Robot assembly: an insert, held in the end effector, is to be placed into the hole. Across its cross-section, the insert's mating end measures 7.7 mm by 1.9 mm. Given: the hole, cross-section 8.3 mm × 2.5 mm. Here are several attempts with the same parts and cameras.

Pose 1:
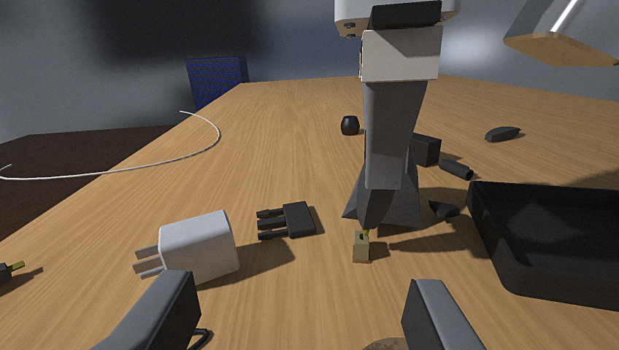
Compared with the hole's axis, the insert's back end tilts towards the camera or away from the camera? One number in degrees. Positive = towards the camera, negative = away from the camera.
13
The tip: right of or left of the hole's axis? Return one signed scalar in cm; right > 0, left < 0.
0.17
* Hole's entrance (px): [361, 236]

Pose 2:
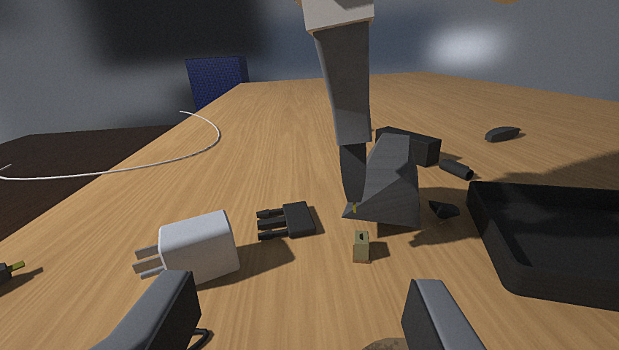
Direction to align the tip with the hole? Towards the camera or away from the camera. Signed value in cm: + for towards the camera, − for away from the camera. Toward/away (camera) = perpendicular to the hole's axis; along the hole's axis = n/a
-0.56
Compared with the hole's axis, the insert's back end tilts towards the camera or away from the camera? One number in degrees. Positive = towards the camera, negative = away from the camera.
-4
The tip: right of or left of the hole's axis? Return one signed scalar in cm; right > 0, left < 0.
-0.46
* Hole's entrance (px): [361, 236]

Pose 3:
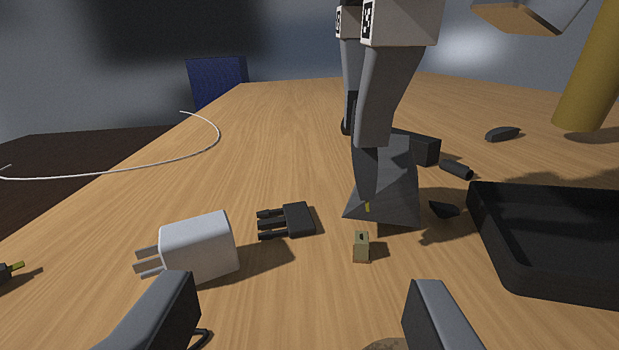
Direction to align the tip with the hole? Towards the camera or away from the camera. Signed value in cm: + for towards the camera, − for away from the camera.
-0.35
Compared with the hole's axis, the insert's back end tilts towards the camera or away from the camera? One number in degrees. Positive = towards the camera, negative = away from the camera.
-12
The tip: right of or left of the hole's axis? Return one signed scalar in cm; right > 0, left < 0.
0.33
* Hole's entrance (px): [361, 236]
